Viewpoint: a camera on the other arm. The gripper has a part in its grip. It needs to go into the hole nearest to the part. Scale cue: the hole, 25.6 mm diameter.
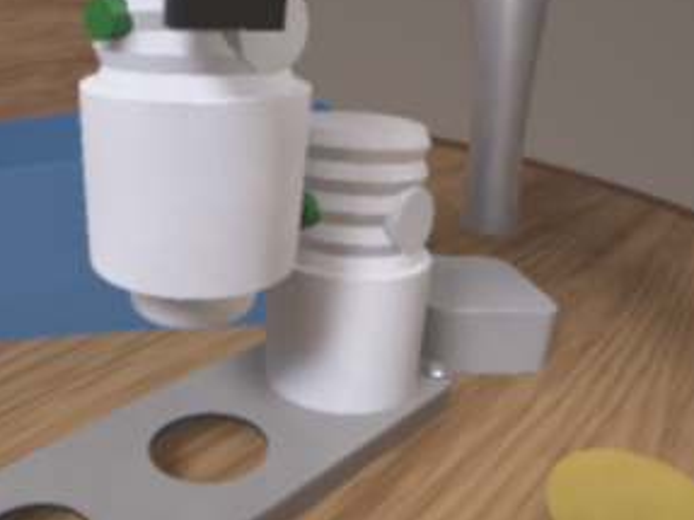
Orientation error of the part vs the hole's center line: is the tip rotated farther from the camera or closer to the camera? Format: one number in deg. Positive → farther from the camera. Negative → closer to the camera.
5

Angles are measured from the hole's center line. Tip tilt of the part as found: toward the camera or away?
As found, the tip is tilted 5° away from the camera.

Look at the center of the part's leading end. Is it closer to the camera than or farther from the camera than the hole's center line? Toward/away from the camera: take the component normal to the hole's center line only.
Farther

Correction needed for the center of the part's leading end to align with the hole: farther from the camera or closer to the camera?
Closer

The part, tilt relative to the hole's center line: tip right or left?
Left

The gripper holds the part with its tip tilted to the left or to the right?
The tip is tilted to the left.

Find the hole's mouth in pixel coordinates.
(208, 445)

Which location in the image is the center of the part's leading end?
(192, 299)

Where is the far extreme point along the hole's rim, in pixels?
(206, 412)

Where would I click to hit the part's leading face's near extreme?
(193, 329)

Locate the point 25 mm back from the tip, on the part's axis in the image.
(194, 178)

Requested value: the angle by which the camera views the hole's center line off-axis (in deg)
54

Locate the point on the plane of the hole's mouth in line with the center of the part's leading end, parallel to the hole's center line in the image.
(199, 429)

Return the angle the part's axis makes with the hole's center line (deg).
6
